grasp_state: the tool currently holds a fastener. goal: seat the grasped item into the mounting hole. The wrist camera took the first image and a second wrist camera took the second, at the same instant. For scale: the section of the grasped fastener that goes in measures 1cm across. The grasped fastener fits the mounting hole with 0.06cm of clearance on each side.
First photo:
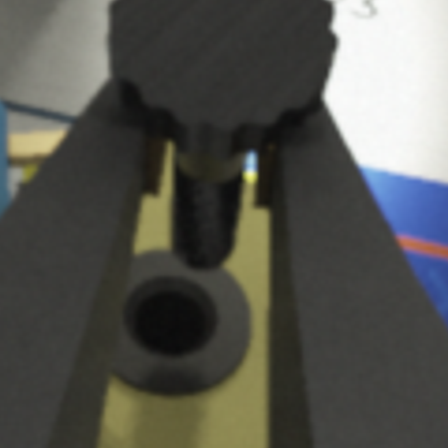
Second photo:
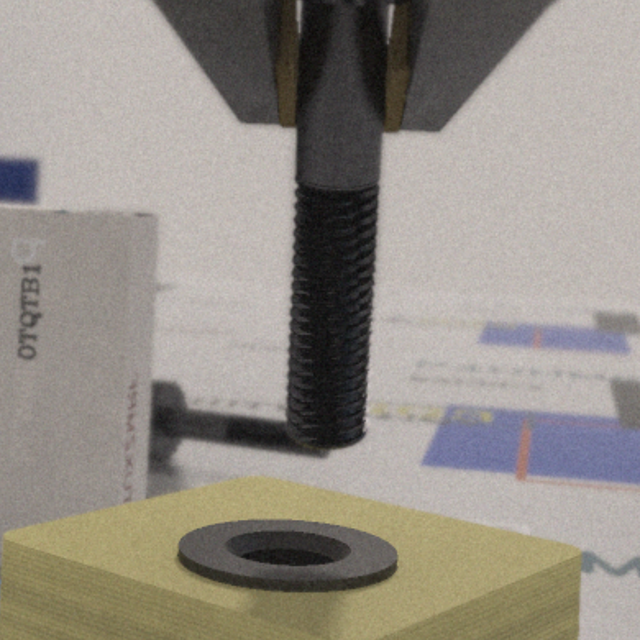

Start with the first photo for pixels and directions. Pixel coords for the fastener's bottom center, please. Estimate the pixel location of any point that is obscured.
[202, 239]
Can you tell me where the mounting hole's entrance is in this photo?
[170, 315]
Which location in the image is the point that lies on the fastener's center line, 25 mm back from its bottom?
[209, 168]
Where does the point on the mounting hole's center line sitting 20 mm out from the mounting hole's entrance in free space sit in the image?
[176, 228]
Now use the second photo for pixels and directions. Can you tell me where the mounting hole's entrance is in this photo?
[288, 547]
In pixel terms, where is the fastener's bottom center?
[326, 430]
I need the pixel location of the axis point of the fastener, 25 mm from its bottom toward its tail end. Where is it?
[335, 230]
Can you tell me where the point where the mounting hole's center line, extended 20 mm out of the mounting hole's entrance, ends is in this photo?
[295, 370]
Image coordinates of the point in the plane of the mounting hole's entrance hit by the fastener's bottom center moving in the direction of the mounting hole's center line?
[321, 538]
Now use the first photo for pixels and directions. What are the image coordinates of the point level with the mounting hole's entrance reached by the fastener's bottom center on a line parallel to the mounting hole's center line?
[197, 292]
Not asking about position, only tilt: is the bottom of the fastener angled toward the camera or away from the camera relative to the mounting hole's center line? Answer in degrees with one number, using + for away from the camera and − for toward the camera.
18
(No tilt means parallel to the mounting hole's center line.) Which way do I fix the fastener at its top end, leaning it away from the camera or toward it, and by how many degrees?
Away from the camera, 18°
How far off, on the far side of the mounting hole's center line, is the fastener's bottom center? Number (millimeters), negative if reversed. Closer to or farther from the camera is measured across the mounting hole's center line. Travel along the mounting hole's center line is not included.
4
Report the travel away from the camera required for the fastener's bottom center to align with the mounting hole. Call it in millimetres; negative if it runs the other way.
-4
